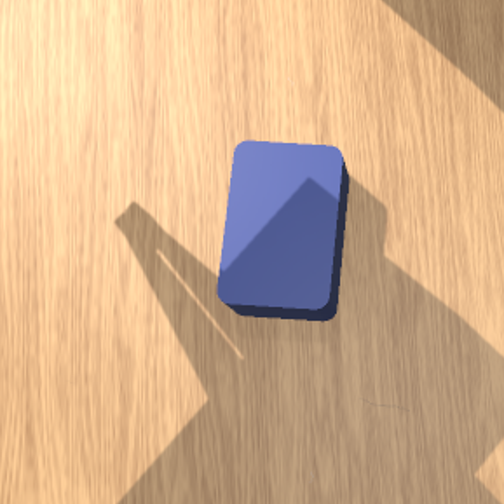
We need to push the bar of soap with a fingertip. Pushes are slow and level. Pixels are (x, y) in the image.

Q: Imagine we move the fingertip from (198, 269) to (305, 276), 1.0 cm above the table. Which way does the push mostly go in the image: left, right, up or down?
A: right

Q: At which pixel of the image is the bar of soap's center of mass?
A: (286, 232)

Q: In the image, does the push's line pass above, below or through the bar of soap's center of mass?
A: Below it

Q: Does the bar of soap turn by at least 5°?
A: Yes.
